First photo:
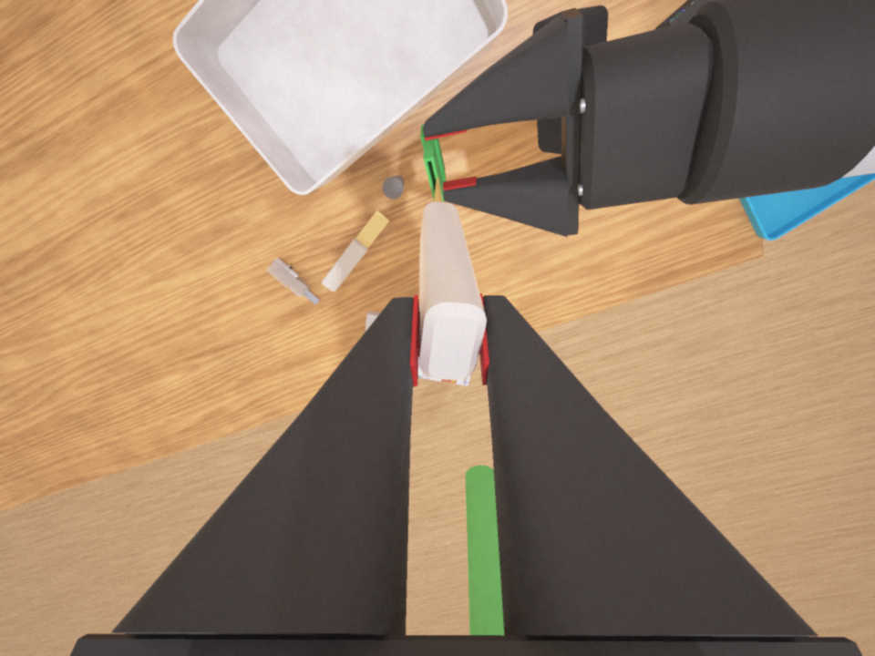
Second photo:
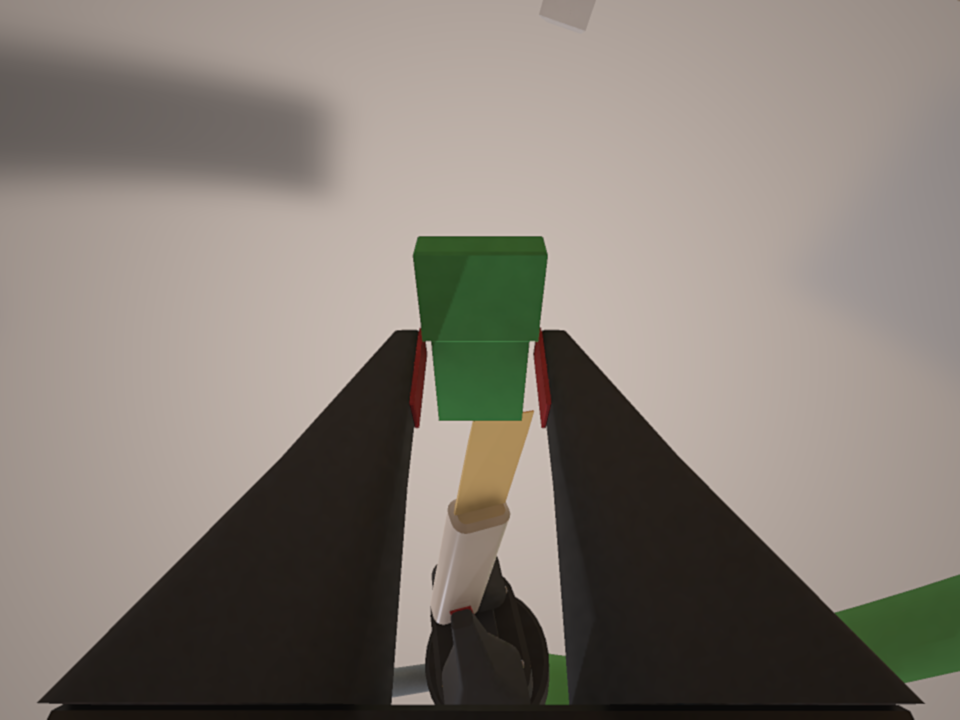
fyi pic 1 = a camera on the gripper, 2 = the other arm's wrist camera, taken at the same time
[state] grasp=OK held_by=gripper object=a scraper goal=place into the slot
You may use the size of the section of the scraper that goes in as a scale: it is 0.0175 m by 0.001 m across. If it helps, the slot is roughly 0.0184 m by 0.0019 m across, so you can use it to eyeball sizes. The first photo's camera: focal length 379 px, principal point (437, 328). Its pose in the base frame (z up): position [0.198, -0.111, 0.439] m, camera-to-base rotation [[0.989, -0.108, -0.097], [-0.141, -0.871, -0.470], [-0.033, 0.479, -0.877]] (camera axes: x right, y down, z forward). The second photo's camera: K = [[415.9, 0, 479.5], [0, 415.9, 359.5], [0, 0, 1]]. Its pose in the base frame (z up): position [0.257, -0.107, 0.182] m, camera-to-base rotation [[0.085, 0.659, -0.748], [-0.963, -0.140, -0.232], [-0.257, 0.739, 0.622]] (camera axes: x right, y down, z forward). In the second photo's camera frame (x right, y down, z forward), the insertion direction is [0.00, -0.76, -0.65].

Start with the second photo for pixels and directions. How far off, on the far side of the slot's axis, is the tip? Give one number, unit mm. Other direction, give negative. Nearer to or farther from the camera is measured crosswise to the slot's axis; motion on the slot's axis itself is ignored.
1.2
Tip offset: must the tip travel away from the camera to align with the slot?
No
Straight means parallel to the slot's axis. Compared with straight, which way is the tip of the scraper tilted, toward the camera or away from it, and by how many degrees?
Away from the camera, 3.8°
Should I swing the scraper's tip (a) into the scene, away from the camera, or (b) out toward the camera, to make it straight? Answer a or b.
b
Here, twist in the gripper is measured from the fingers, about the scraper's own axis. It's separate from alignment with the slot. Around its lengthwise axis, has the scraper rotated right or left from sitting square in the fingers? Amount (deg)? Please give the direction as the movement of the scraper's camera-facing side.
8.8° right
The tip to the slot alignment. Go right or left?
Left
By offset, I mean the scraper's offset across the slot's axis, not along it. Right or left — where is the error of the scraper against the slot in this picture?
Right
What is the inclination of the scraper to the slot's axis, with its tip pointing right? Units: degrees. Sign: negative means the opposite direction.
8.5
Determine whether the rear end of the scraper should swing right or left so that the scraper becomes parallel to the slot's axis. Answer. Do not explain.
Right
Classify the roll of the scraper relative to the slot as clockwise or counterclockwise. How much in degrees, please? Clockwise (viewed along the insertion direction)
20.4° clockwise
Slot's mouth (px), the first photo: (434, 181)
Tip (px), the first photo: (435, 196)
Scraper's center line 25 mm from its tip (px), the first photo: (437, 213)
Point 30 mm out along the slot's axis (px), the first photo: (434, 212)
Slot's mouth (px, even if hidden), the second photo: (480, 414)
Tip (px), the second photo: (504, 415)
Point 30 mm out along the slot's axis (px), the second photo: (480, 481)
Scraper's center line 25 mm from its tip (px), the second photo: (488, 475)
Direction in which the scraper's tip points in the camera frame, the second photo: [0.15, -0.78, -0.60]
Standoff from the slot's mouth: 1.6 mm
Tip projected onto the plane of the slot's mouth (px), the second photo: (504, 411)
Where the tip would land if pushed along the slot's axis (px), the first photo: (435, 195)
